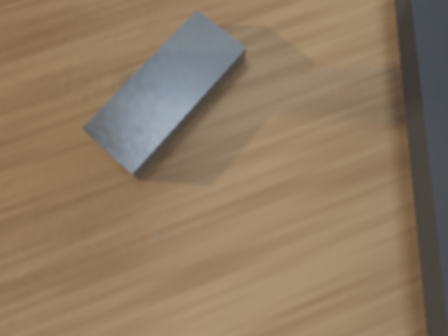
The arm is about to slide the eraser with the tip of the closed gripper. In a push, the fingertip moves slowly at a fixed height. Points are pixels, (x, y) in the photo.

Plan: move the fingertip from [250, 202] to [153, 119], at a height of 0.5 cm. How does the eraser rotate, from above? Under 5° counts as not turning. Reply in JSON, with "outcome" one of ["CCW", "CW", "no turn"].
{"outcome": "CW"}
